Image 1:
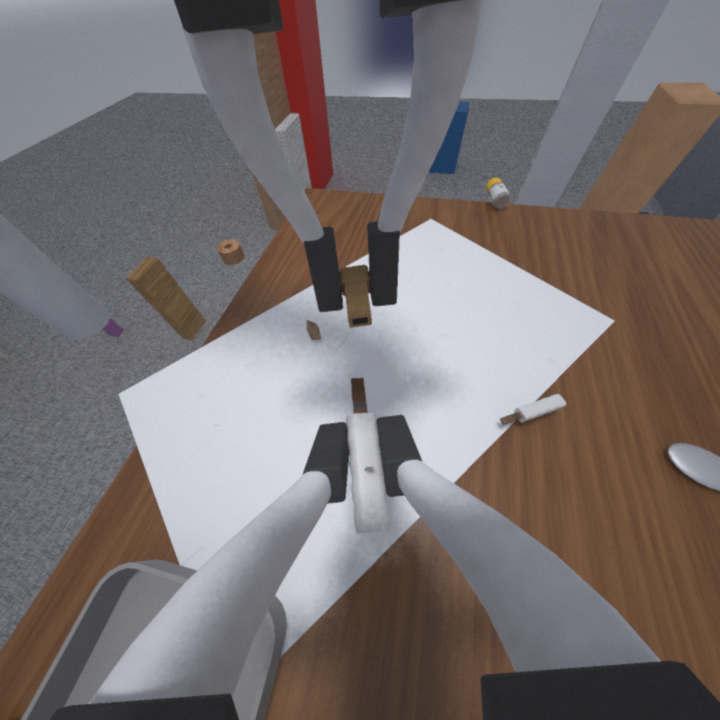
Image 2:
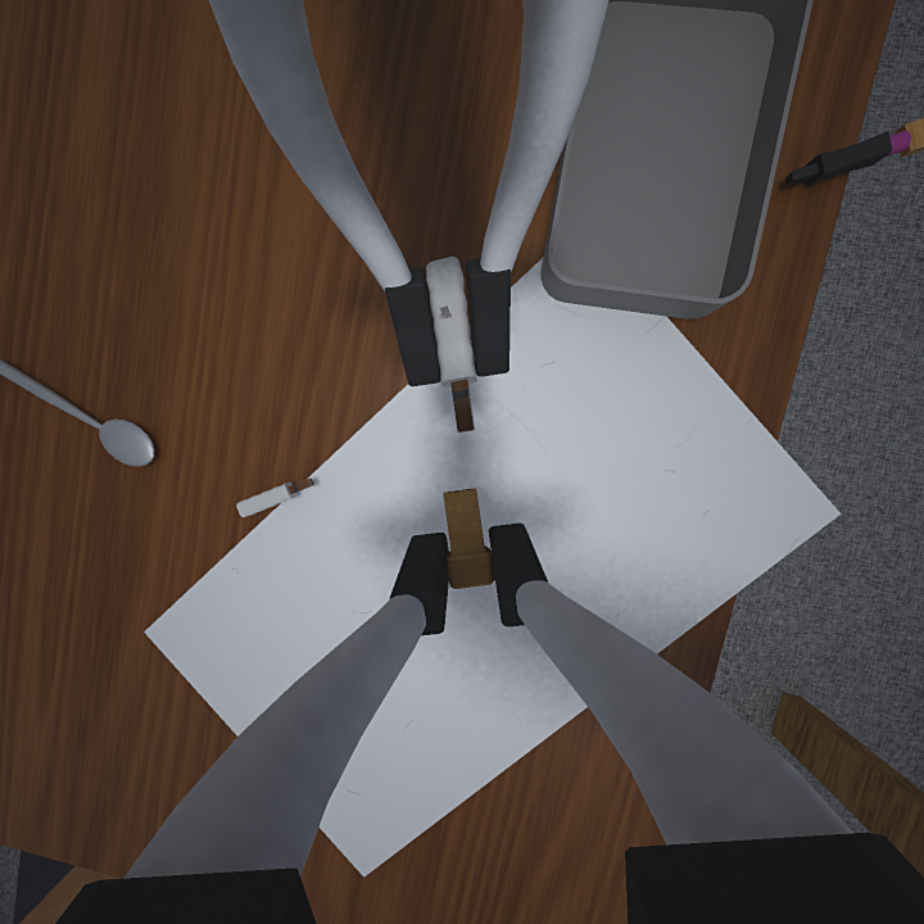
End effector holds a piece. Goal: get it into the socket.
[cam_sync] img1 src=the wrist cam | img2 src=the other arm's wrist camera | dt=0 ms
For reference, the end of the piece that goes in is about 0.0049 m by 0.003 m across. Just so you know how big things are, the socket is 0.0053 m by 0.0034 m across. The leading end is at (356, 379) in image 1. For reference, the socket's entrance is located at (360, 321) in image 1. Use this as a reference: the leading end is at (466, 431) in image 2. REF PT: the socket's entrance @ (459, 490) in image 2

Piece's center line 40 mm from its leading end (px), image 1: (368, 494)
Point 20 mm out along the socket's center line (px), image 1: (366, 369)
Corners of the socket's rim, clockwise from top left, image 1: (352, 319), (367, 317), (367, 322), (353, 324)
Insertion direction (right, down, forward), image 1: [-0.09, -0.88, 0.47]
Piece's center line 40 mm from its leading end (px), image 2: (448, 299)
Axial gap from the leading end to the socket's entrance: 16.7 mm
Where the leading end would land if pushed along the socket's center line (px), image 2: (474, 486)
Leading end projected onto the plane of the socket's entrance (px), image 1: (353, 343)
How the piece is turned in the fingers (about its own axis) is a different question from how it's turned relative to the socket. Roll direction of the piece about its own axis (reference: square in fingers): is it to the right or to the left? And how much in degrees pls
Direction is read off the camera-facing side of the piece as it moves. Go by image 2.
Can't tell exactly from this view: somewhere between 18° left and 11° right. I'd look again from closer, or from another side.
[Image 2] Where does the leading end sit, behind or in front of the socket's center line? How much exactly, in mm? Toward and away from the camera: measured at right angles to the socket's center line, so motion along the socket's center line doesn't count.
Behind, 13.9 mm
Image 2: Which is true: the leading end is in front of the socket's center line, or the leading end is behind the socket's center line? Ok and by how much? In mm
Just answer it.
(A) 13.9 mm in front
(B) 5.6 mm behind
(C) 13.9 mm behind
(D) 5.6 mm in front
C
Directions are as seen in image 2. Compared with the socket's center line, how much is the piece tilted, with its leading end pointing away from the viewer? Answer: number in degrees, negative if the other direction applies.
0
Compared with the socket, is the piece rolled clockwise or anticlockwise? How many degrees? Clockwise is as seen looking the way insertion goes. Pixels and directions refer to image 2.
Unclear from this view: probably between 19° clockwise and 10° anticlockwise. I'd look again from closer, or from another side.
